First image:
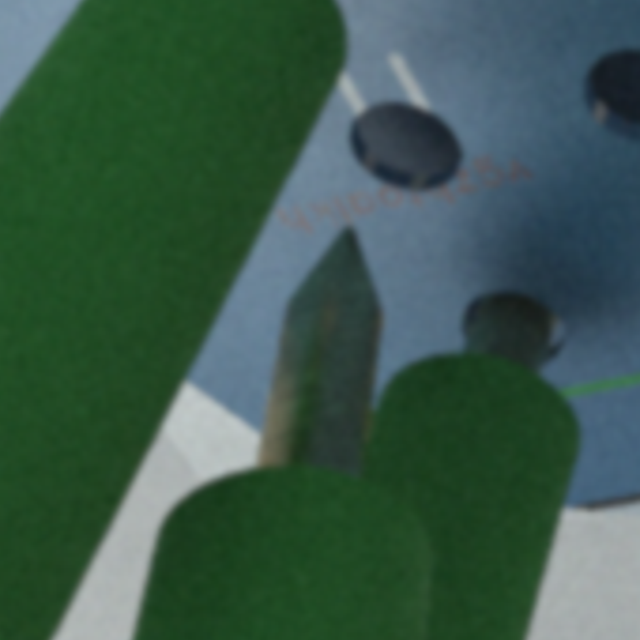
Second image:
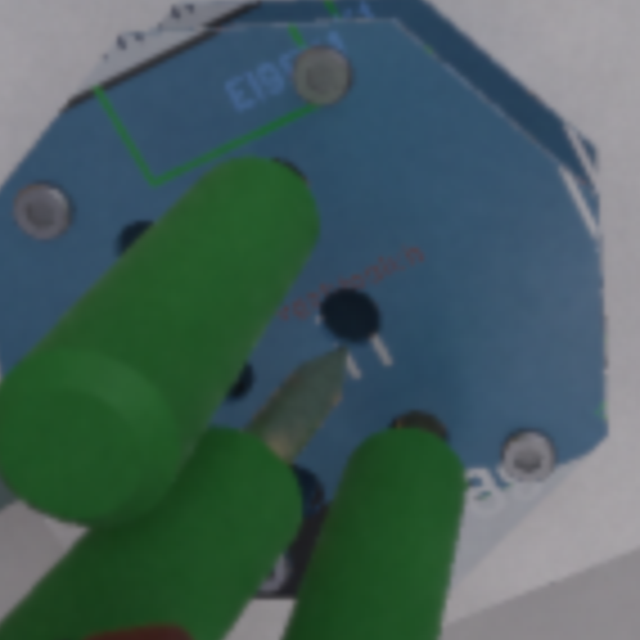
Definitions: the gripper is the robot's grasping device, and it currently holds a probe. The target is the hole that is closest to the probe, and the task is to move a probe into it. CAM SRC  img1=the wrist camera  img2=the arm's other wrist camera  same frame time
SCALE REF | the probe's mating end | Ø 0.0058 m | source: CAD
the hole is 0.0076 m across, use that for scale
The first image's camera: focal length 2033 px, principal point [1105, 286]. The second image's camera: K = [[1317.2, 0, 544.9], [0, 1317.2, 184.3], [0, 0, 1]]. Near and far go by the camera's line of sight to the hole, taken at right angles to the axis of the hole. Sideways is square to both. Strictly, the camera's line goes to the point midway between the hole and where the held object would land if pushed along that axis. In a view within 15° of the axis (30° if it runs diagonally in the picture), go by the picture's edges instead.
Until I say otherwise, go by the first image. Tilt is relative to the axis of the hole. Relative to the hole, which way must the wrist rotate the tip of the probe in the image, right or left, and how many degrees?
Right, 9 degrees
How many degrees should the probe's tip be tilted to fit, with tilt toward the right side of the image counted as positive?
9°
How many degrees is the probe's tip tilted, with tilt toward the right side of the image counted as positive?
-9°
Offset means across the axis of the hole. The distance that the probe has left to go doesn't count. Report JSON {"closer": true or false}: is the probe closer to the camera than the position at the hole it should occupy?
{"closer": false}
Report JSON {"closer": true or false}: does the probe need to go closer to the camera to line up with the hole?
{"closer": true}
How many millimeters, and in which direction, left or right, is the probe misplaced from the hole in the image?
1.1 mm, left
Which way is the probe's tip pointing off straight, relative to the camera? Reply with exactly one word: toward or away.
away
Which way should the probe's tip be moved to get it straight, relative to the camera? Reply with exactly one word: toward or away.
toward
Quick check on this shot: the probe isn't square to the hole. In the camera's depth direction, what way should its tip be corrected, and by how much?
Toward the camera, 6°
